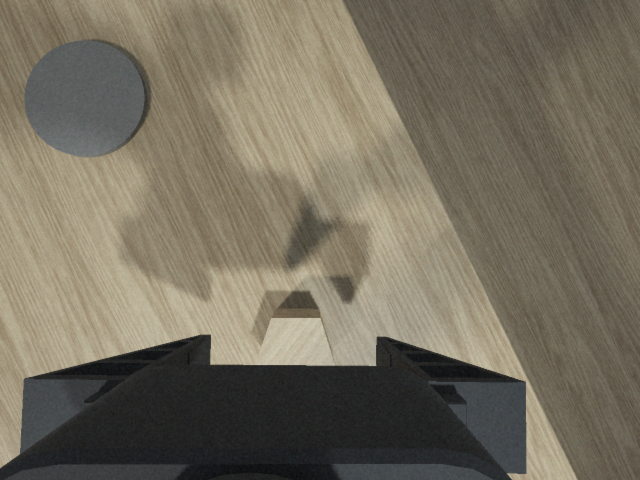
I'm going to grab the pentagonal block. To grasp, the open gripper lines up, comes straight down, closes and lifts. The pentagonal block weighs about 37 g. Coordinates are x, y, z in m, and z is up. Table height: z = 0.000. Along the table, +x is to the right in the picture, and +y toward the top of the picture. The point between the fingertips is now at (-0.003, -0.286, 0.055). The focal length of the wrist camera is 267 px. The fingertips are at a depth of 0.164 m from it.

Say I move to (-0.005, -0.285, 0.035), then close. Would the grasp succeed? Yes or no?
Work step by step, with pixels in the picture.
Open fingertips: (220, 335) and (367, 337)
Their height above the table: 0.035 m
Way in: clear.
Between the pads: nothing. They close 0.005 m short of it.
Answer: No

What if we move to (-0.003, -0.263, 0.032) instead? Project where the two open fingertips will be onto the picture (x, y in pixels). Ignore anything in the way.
(223, 303) and (368, 305)

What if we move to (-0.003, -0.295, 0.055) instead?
(210, 363) and (376, 364)

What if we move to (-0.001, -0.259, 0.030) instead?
(227, 295) and (370, 297)

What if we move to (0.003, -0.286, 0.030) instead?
(232, 335) and (376, 337)
